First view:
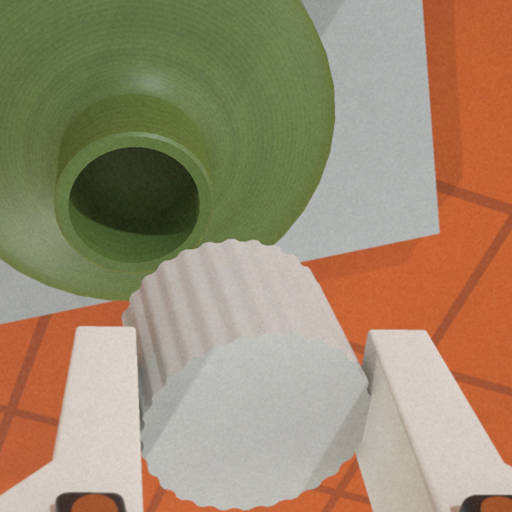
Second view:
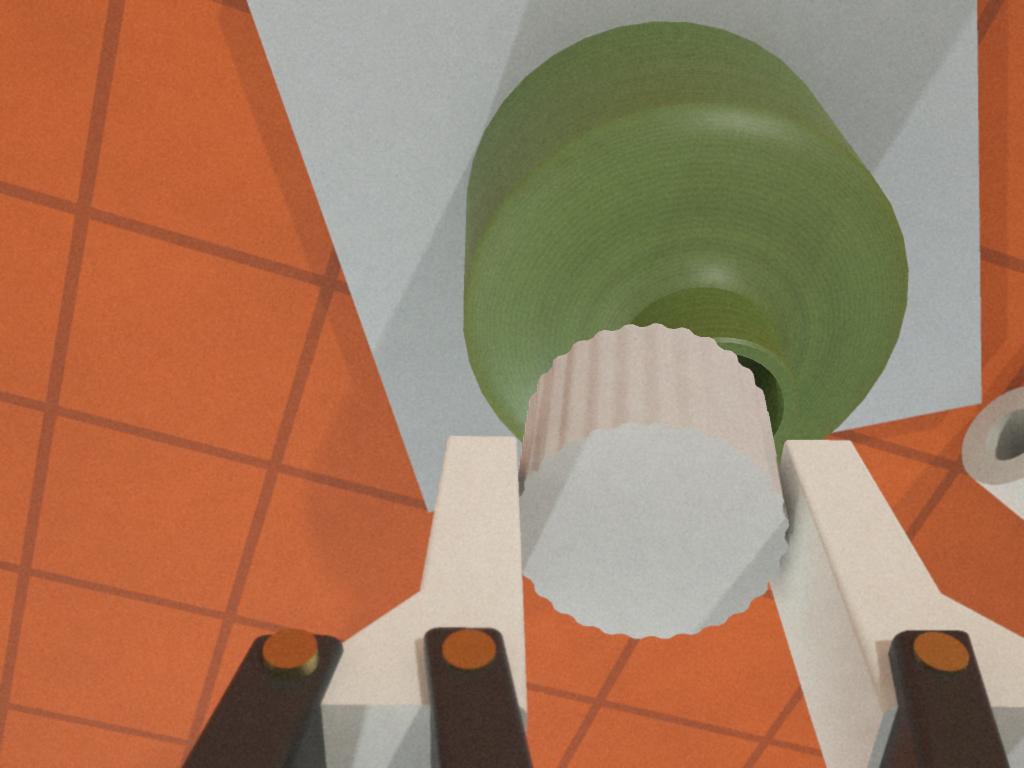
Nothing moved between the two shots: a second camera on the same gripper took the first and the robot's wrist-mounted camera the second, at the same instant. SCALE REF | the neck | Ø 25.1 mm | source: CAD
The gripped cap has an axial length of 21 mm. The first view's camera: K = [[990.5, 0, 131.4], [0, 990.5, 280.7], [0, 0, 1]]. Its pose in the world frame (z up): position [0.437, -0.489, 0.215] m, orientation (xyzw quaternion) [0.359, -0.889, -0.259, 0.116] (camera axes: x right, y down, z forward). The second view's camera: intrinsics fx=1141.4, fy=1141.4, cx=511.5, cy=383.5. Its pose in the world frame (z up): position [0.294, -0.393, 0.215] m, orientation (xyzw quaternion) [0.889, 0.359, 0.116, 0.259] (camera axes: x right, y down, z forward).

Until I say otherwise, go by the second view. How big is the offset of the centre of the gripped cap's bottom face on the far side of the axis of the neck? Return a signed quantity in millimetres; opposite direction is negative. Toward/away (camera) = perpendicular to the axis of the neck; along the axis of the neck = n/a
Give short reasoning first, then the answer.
The second view: leading end at [646, 429], neck at [713, 413]
The first view: leading end at [222, 327], neck at [134, 207]
Let g be the gap along the axis, d the offset away from the second view's camera, and s the offset to the right in the second view
s ≈ -9.2 mm
In the second view it looks -0.4 mm out along the axis: 0.59 g + 0.81 d + 0.04 s = -0.4
In the first view it looks 18.2 mm out along the axis: 0.48 g - 0.85 d + 0.21 s = 18.2
Solving: g = 18.3 mm, d = -13.4 mm
Answer: -13.4
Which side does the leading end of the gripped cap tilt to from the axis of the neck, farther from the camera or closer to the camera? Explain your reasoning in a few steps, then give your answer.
If it were straight, the gripped cap would be seen about 36° from end-on
It's seen about 34° from end-on
Its tail end leans 36 - 34 = 2° closer to the camera, so its leading end points farther from the camera
Answer: farther
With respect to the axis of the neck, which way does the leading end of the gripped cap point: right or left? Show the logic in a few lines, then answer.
Leading end at [646, 429]
20 mm back along its center line: [647, 528]
If it were straight, that would be at [667, 532]
The difference has a component of 17.9 px left
At about 8.96 px/mm, that's 17.9 / 8.96 = 2.0 mm
Its tail end leans asin(2.0 / 20) = 6° that way, so its leading end points right
Answer: right
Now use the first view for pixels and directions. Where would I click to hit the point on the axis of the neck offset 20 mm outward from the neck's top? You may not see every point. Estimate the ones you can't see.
[137, 276]
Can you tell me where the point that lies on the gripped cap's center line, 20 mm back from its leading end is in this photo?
[254, 419]
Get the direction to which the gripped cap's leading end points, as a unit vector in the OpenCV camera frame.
[-0.13, -0.56, 0.82]
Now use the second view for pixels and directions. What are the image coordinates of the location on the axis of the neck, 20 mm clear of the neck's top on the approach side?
[738, 500]
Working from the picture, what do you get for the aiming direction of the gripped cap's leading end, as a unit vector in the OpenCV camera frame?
[0.09, -0.52, 0.85]
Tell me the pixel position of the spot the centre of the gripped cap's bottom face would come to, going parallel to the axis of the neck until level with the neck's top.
[630, 354]
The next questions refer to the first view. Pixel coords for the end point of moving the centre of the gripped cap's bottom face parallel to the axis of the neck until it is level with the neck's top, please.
[211, 261]
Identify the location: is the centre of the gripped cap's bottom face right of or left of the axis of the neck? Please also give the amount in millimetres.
right, 11.3 mm
